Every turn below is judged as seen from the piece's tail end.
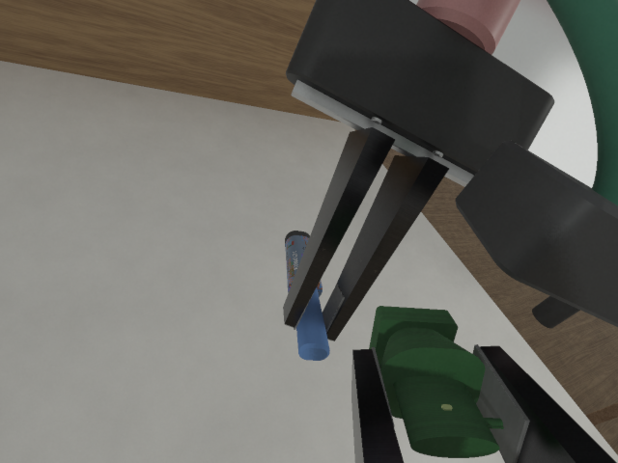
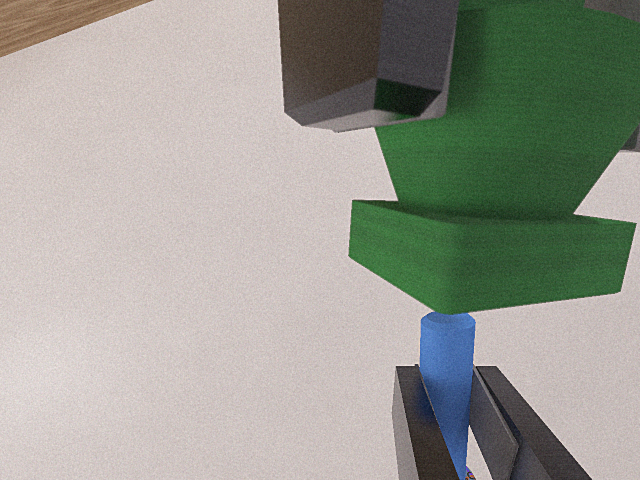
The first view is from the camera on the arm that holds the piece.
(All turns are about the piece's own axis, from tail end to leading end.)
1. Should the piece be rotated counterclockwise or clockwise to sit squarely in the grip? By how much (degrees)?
counterclockwise, 6 degrees
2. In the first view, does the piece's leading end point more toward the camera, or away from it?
away
